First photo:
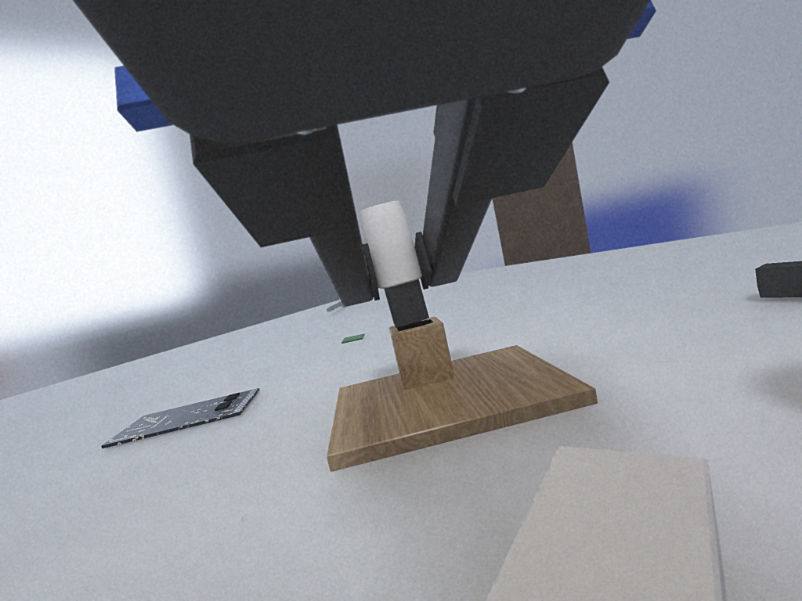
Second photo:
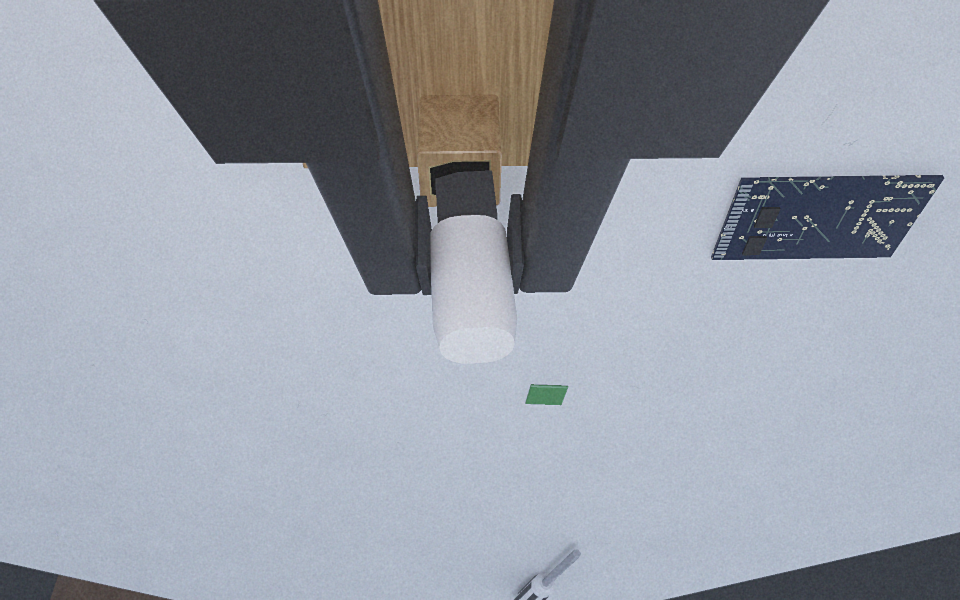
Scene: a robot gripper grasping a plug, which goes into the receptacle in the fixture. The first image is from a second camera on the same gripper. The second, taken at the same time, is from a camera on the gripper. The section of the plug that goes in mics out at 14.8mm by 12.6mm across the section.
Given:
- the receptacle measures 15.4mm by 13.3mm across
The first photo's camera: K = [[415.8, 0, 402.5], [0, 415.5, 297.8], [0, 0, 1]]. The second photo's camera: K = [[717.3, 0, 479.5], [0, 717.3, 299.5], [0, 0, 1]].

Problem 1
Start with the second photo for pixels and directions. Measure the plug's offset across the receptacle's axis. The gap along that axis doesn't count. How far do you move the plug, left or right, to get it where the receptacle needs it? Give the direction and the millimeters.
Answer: 1.0 mm left

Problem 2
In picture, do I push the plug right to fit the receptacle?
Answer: No

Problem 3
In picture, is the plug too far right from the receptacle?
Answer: Yes

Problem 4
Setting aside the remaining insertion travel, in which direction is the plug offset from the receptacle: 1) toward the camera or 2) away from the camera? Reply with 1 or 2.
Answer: 2

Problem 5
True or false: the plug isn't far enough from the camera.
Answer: False

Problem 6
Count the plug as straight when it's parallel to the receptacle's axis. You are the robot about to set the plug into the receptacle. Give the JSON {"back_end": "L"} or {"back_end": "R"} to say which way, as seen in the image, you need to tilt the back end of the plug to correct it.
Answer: {"back_end": "L"}

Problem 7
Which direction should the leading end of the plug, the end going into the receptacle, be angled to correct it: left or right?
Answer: right
